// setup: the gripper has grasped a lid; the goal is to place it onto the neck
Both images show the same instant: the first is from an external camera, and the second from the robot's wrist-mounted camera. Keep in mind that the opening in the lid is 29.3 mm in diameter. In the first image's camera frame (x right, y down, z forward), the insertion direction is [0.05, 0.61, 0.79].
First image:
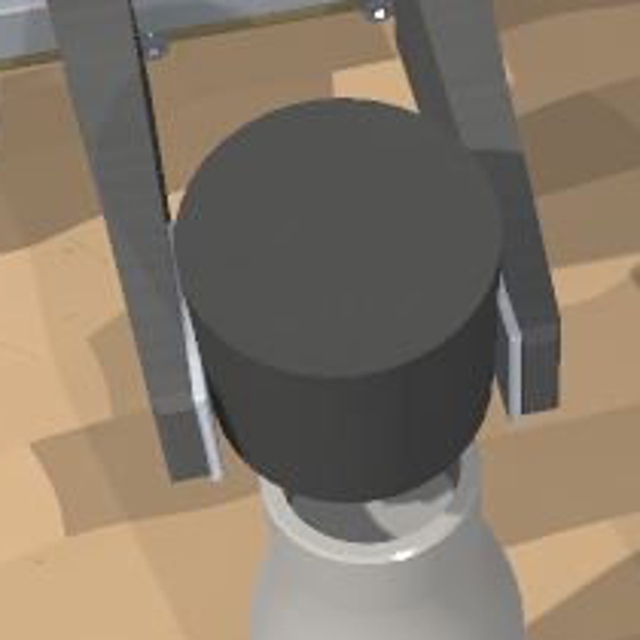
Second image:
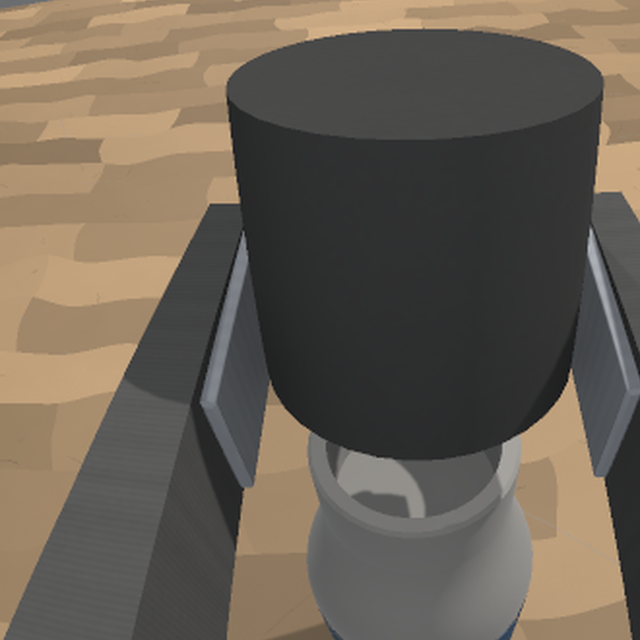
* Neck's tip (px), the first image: (370, 465)
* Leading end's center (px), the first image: (351, 373)
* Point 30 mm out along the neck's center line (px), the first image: (355, 319)
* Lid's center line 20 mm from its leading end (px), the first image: (343, 289)
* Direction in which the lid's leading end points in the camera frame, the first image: [0.02, 0.47, 0.88]
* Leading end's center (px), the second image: (419, 348)
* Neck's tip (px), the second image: (414, 441)
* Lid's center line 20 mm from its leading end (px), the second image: (416, 188)
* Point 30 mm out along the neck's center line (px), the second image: (406, 283)
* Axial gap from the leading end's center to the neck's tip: 19.8 mm
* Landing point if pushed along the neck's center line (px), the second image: (422, 441)
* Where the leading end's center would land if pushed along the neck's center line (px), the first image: (361, 466)

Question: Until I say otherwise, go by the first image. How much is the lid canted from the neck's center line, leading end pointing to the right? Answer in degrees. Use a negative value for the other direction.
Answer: 0

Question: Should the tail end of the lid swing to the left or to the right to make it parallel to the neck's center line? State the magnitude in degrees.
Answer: 0 degrees

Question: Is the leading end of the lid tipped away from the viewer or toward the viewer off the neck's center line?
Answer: Away

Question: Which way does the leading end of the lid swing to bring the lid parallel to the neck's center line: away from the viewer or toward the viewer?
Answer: Toward
